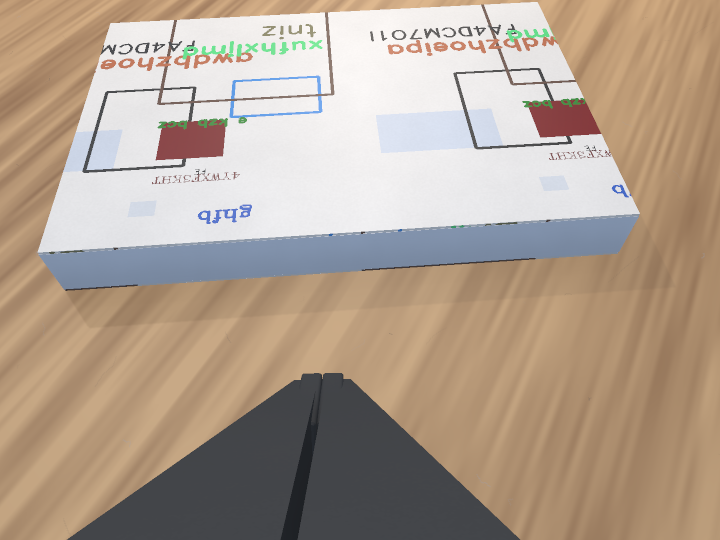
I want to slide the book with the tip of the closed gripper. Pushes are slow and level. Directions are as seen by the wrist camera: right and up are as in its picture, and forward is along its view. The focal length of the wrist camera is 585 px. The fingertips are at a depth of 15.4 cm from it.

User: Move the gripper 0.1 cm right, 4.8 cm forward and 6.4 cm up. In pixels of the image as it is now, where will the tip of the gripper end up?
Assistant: (336, 181)

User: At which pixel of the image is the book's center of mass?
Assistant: (335, 125)

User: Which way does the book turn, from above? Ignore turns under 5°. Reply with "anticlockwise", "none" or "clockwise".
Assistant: none

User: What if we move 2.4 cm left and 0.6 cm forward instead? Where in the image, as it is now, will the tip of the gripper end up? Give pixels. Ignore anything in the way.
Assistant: (236, 394)

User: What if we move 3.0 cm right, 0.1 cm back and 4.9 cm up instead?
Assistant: (438, 211)
